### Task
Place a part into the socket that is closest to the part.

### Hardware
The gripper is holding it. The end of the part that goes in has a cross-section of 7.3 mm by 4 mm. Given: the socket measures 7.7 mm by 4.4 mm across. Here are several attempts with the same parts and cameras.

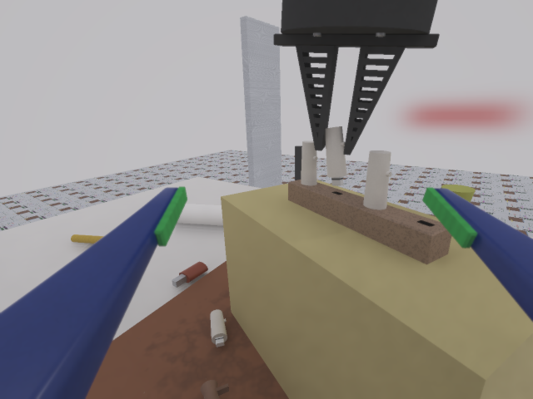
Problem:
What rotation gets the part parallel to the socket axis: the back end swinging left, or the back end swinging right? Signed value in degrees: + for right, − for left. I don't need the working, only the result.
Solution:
7.1
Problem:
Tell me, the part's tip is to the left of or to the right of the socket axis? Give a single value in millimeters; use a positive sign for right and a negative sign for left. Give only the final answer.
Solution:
0
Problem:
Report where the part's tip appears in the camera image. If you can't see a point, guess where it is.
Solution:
[337, 185]

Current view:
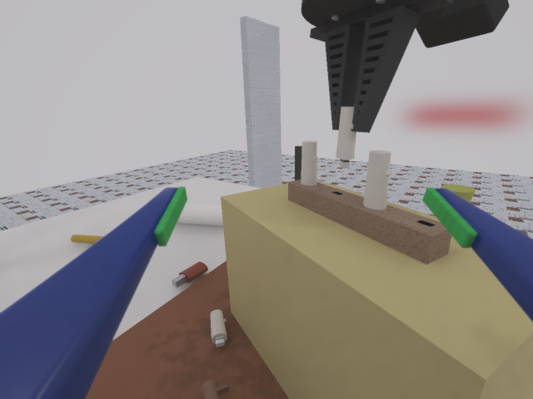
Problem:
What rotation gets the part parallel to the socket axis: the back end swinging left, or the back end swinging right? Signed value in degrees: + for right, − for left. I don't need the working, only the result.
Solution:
-1.9
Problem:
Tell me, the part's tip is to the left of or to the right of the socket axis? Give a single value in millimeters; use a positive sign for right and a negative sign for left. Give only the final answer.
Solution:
3
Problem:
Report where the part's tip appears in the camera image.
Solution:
[343, 167]

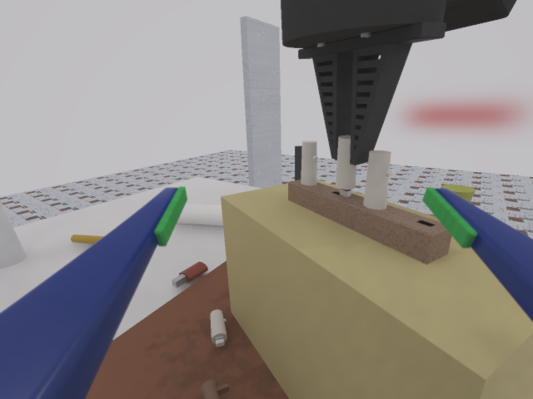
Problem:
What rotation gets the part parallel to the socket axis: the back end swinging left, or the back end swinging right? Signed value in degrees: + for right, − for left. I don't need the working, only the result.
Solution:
0.9
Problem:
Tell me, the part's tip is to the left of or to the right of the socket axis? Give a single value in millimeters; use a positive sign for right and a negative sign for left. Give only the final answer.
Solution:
5
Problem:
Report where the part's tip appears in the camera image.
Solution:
[345, 194]

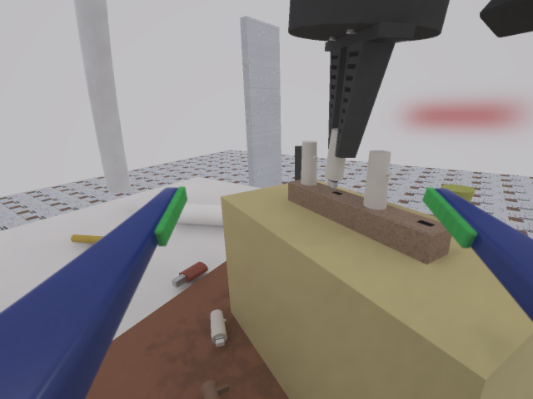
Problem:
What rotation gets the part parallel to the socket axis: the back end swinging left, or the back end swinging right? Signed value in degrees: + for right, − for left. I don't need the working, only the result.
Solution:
-5.4
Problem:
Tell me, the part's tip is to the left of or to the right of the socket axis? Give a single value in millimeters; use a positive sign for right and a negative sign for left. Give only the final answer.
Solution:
-4
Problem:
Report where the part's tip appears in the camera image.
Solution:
[332, 186]

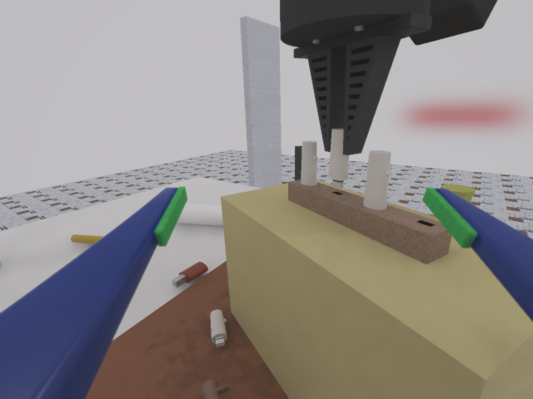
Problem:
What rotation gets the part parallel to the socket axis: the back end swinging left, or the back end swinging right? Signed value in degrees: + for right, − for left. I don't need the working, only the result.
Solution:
0.0
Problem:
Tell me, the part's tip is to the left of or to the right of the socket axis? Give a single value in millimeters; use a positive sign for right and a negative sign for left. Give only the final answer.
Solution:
0
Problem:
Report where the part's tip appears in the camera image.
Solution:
[337, 186]

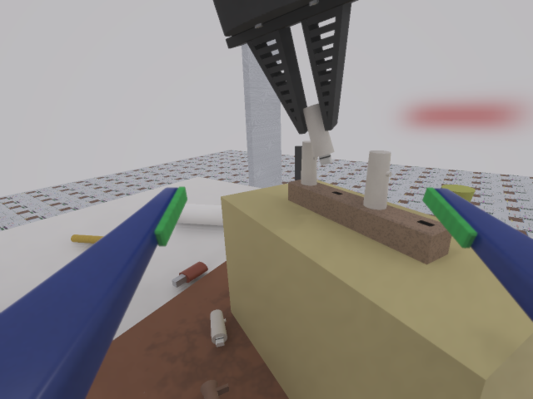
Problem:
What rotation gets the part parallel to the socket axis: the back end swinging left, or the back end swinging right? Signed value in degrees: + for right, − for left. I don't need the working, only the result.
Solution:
16.8
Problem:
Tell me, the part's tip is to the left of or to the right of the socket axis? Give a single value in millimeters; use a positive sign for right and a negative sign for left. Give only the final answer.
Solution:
-8
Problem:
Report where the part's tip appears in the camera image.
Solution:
[326, 163]
